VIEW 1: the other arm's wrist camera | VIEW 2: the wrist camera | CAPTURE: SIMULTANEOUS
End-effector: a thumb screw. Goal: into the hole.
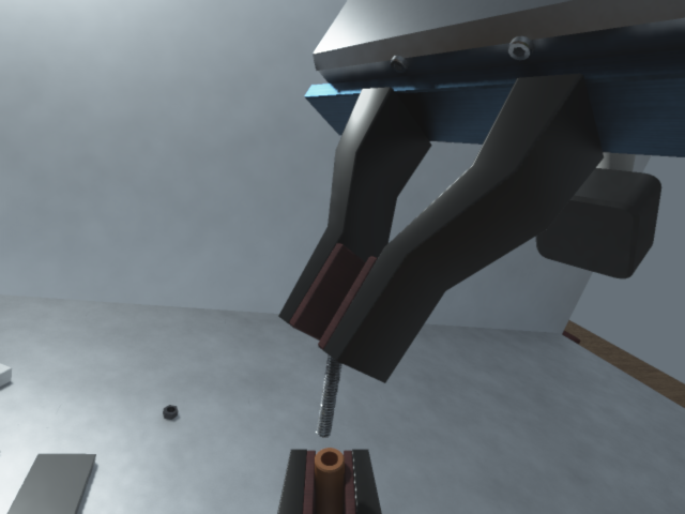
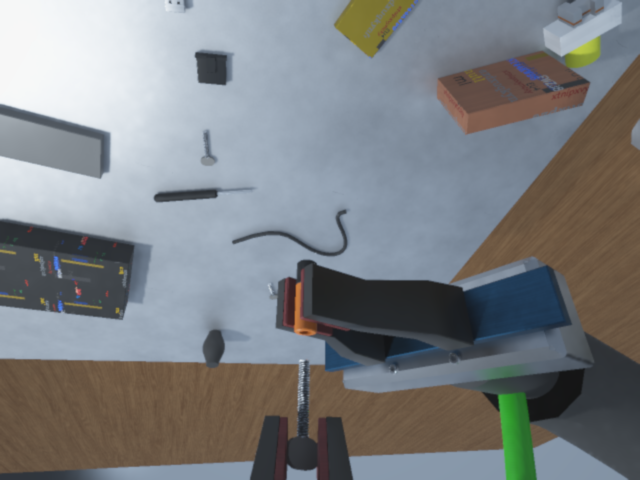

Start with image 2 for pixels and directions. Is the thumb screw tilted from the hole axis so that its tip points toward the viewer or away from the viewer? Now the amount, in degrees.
Away, 10°
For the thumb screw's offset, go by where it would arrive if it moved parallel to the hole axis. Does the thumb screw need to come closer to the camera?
Yes.
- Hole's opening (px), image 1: (329, 458)
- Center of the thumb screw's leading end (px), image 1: (323, 433)
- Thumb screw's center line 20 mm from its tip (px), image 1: (334, 365)
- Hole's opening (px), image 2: (305, 332)
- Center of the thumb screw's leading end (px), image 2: (304, 361)
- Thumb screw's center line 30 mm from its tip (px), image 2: (302, 456)
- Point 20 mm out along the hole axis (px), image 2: (304, 390)
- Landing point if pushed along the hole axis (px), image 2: (305, 334)
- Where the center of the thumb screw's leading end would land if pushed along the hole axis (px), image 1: (323, 461)
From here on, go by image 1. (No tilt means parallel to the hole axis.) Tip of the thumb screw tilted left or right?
Left
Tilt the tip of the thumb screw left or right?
Right
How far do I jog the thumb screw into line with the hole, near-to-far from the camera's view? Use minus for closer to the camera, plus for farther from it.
+1.0 mm
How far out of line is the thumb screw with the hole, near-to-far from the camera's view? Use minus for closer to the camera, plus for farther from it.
-1.0 mm
